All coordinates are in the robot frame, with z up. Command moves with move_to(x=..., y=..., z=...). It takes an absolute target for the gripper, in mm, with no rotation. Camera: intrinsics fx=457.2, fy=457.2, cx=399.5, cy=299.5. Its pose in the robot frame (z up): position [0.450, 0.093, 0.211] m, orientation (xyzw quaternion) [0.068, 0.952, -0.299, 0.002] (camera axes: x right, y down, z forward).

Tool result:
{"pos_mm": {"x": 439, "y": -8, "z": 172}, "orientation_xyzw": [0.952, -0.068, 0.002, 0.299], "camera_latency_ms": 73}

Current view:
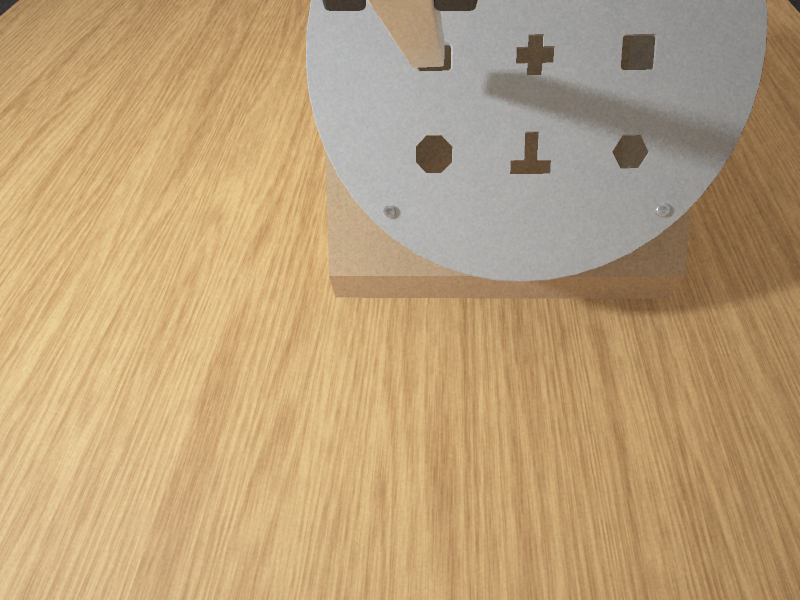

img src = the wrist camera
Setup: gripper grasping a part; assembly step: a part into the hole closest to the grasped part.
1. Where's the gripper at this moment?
{"x": 439, "y": -8, "z": 172}

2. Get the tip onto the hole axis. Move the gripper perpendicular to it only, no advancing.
move_to(x=436, y=-11, z=176)

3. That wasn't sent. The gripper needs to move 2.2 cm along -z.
move_to(x=439, y=-8, z=150)
